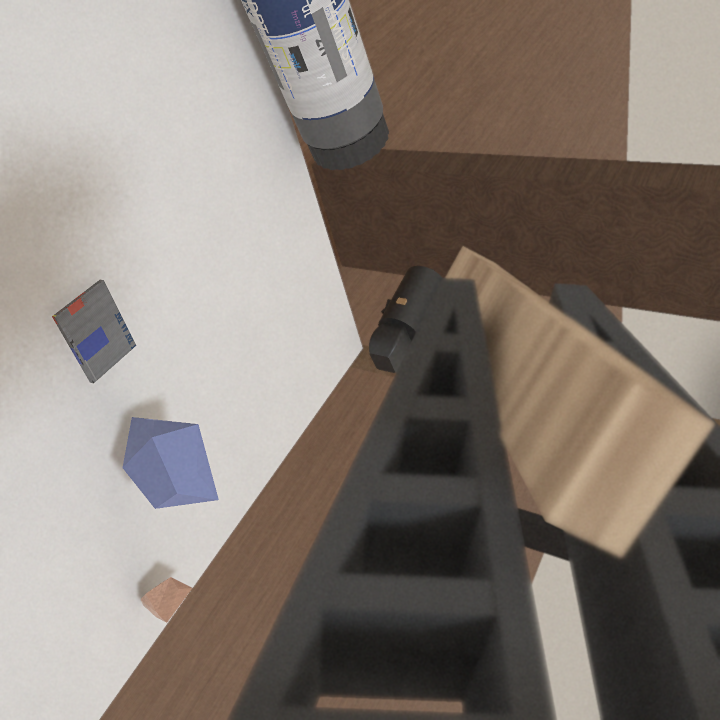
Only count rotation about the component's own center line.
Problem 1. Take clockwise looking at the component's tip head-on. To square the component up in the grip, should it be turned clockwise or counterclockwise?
Clockwise
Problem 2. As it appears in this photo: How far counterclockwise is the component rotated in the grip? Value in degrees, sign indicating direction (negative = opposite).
-24
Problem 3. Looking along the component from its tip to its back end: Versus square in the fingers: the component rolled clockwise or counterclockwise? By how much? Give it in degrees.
Counterclockwise, 24°
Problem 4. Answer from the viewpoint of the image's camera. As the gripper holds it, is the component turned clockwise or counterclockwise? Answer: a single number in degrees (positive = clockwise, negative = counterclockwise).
24
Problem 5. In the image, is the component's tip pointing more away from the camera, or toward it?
Away
